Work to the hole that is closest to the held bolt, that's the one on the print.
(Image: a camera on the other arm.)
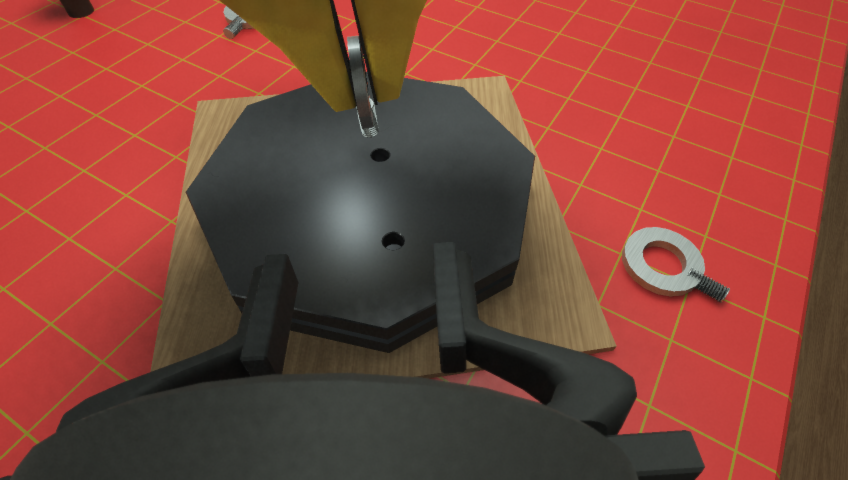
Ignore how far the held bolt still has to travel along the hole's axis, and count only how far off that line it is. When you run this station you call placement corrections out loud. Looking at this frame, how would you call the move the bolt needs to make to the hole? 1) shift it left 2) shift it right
2

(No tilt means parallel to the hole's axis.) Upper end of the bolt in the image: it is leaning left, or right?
left

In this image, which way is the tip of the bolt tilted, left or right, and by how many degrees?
Right, 3.4 degrees

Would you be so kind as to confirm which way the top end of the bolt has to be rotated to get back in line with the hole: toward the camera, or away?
Away
